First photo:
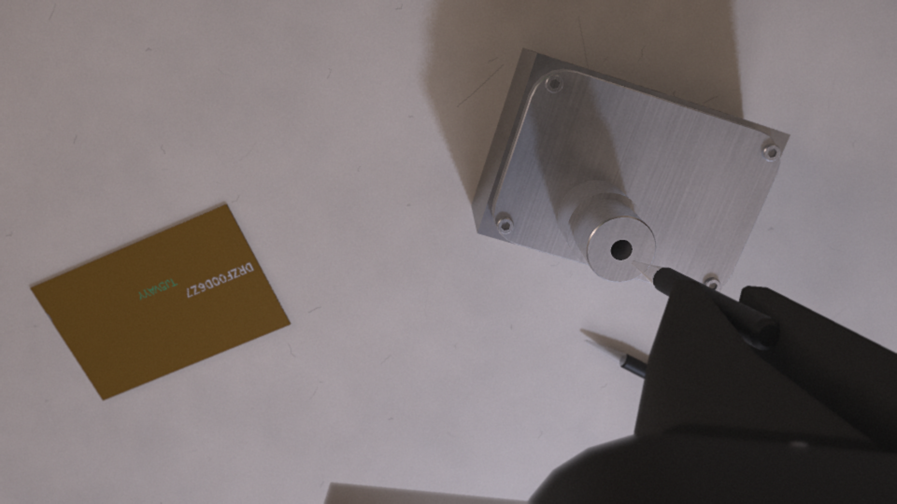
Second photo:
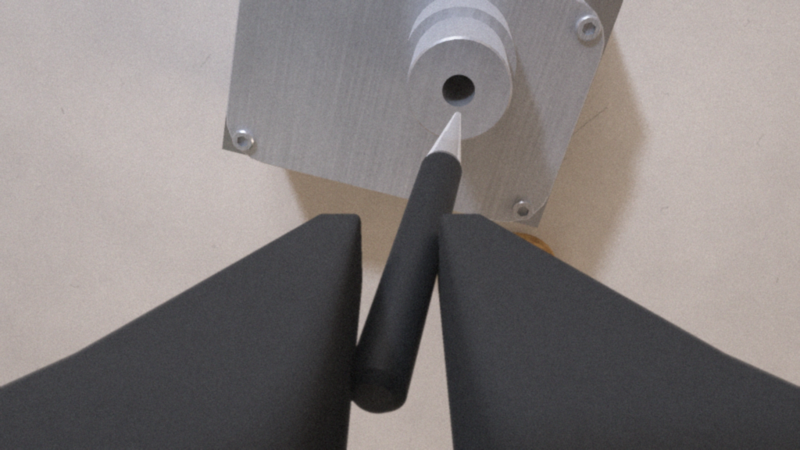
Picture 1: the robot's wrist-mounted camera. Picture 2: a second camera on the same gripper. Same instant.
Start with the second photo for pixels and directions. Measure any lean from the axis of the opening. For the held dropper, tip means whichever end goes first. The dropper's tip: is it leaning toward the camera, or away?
toward
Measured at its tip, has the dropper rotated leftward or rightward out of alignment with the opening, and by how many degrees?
Rightward, 7°
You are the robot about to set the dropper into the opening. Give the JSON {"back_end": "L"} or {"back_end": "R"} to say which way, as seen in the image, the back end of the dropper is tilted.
{"back_end": "L"}
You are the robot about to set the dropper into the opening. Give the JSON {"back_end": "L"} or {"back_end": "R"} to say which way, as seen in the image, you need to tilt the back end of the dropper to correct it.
{"back_end": "R"}
